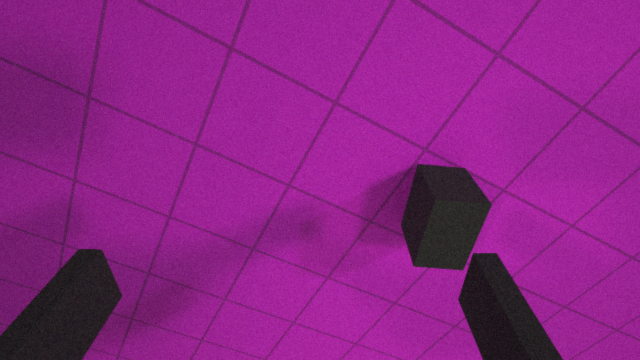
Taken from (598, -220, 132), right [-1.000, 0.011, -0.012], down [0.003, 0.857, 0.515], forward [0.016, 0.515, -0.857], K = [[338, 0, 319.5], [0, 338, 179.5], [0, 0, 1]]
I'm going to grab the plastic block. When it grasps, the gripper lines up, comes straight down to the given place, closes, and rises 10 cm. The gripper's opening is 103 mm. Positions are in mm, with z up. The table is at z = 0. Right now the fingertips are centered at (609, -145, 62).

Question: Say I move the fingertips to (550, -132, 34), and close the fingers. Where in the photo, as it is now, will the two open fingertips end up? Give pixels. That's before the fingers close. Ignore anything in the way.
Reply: (315, 244) and (587, 246)

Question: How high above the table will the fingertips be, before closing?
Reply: 34 mm

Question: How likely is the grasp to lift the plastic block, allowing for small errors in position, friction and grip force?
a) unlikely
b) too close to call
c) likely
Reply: a

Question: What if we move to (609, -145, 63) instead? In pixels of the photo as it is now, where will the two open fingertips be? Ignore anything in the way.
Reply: (110, 277) and (466, 281)

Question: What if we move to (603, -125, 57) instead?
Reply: (156, 305) and (463, 308)
